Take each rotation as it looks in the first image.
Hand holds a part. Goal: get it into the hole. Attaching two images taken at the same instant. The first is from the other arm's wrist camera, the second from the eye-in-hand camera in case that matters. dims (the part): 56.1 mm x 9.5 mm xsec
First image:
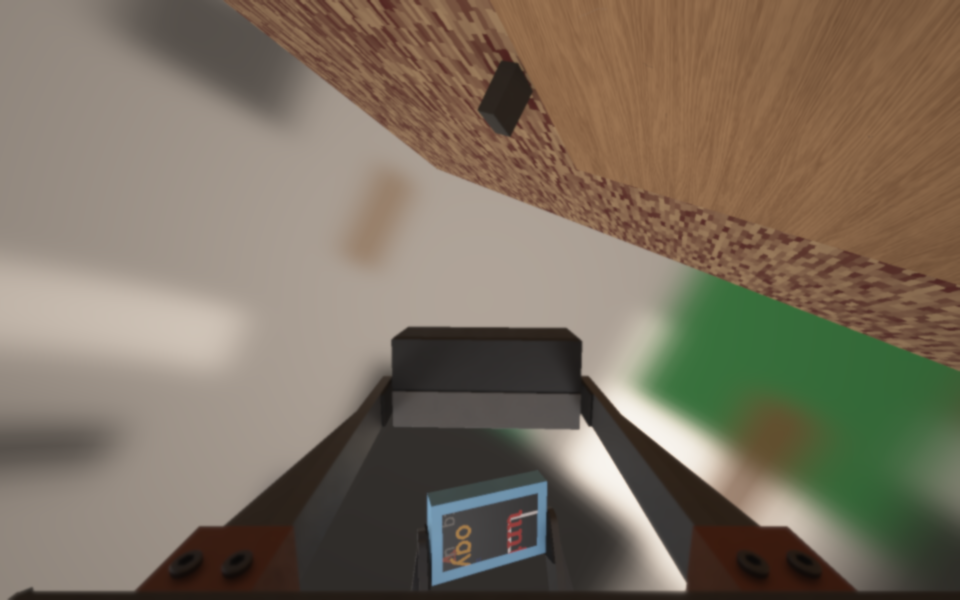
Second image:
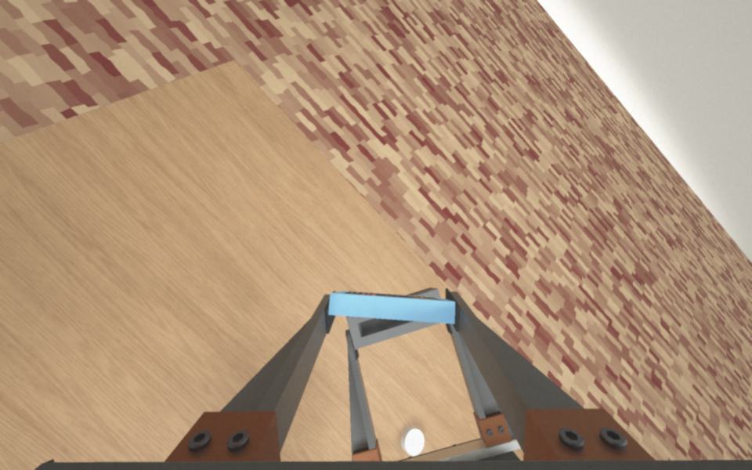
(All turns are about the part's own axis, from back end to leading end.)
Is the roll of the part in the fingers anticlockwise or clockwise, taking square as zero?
anticlockwise
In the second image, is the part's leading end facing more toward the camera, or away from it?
away
